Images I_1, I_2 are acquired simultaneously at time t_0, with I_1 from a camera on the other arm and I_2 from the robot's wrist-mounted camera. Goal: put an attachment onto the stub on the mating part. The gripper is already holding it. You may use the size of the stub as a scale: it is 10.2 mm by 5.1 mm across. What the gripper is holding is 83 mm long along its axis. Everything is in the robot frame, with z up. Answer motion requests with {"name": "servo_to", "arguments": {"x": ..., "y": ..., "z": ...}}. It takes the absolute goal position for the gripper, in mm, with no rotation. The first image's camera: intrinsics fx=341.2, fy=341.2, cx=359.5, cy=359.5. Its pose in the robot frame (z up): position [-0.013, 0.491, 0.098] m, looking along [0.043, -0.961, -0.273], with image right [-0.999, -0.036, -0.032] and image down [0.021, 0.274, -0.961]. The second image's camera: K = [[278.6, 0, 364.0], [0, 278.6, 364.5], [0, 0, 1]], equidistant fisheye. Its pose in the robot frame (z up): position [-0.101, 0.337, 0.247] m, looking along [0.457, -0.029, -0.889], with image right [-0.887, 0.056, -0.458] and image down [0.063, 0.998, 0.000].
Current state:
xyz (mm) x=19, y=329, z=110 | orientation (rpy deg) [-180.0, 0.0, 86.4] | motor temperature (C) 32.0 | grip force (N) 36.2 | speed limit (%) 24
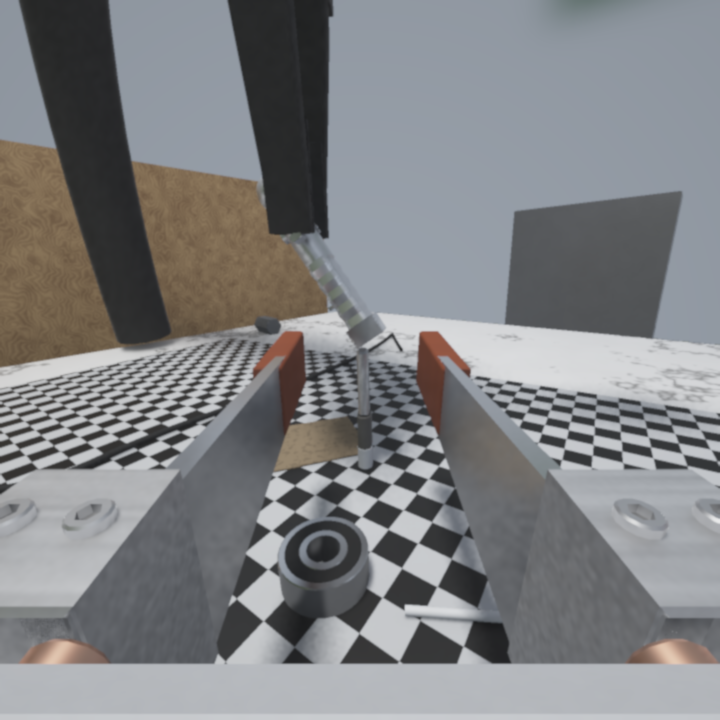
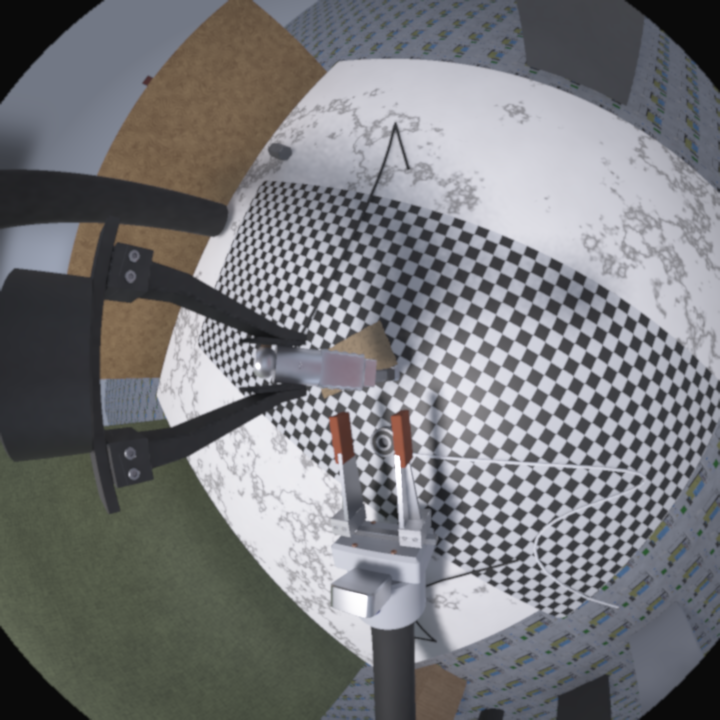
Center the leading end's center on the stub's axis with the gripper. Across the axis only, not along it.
{"name": "servo_to", "arguments": {"x": 24, "y": 331, "z": 110}}
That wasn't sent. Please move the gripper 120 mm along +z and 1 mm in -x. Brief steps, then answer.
Now at x=19, y=329, z=110
Move by x=-1, y=0, z=120
x: 19 - 1 = 18
y: 329 + 0 = 329
z: 110 + 120 = 230
Final answer: {"name": "servo_to", "arguments": {"x": 18, "y": 329, "z": 230}}
